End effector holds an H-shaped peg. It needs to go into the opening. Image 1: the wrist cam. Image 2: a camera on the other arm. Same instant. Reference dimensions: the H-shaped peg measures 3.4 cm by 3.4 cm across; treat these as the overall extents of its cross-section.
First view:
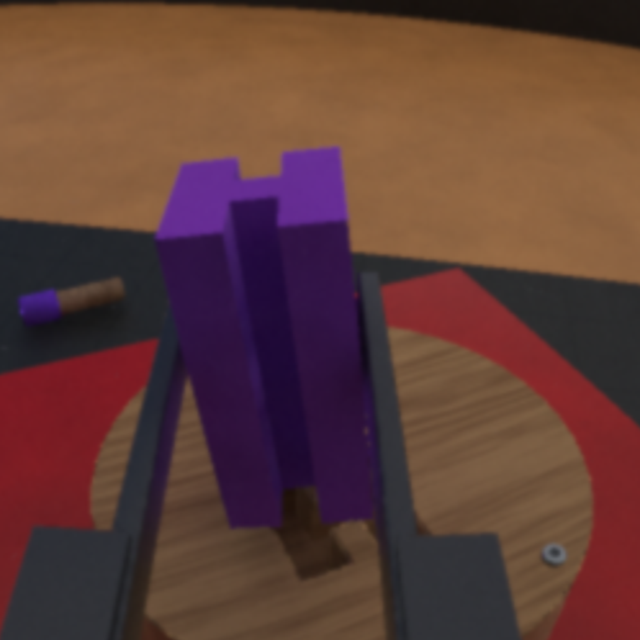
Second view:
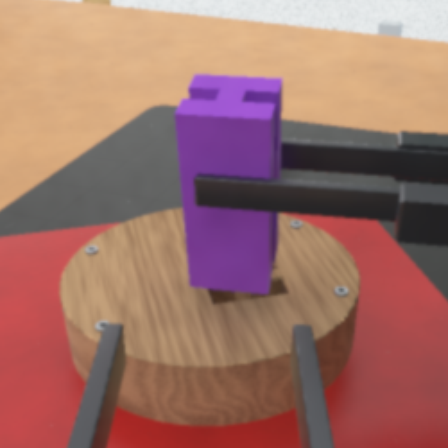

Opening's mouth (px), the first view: x=336, y=508
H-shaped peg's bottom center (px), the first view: x=301, y=473
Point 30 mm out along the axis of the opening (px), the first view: x=341, y=424
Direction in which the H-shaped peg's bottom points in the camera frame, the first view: [0.11, 0.84, 0.53]
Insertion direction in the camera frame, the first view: [-0.01, 0.85, 0.53]
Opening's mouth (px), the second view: x=243, y=277
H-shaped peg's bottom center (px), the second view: x=235, y=266
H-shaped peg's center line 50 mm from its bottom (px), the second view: x=232, y=165
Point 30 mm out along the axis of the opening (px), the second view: x=243, y=219
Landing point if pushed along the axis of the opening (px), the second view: x=235, y=287
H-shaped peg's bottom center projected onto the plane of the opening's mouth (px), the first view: x=301, y=503
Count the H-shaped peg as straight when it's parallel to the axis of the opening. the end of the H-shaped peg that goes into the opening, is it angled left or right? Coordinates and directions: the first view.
right
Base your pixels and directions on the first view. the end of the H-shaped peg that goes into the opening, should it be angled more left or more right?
left
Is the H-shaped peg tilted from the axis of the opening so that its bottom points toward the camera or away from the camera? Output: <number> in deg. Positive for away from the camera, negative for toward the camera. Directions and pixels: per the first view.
1
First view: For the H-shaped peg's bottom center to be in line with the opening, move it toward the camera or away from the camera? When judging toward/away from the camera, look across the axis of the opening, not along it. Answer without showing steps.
Toward
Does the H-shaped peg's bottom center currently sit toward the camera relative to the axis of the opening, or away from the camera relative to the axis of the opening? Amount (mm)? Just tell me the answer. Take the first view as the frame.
Away, 1.7 mm
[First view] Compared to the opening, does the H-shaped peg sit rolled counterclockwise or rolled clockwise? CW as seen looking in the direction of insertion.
Clockwise
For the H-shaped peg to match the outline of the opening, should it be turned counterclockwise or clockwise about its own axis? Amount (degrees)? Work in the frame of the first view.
Counterclockwise, 23°
